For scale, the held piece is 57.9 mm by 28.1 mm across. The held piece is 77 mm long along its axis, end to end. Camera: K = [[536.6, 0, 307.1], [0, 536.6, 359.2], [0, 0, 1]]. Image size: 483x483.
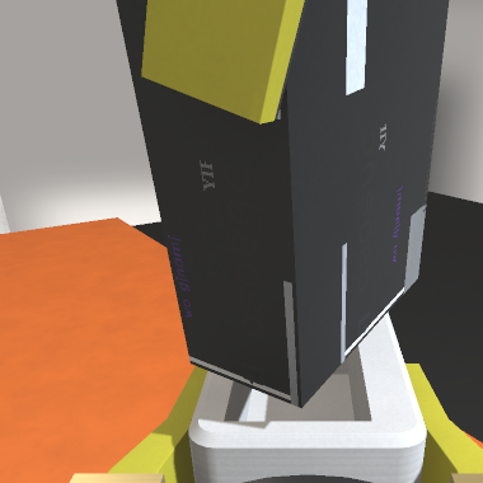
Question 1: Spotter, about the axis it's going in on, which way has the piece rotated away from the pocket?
Clockwise
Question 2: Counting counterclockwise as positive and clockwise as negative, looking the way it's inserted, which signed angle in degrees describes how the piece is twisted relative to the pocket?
-32°
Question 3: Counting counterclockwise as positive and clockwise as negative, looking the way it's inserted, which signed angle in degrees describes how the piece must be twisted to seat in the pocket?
32°
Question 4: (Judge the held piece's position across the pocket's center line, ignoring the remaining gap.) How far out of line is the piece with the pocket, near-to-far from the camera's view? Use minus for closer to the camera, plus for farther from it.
-4.4 mm
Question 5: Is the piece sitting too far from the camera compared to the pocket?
No
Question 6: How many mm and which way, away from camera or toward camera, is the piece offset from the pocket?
4.4 mm toward the camera.
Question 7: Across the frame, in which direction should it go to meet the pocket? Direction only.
left
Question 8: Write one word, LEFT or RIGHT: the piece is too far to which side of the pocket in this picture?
RIGHT
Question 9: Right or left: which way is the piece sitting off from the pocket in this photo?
right
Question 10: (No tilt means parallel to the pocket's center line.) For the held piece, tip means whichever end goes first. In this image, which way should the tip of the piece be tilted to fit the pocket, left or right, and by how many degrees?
Left, 2 degrees
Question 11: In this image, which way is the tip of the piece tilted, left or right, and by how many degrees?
Right, 2 degrees
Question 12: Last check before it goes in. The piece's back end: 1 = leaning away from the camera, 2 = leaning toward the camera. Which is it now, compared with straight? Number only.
2
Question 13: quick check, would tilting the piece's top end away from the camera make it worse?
no
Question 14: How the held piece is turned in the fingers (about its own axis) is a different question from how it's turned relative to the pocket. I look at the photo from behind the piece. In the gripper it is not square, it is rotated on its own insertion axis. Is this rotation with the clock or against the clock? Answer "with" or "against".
with
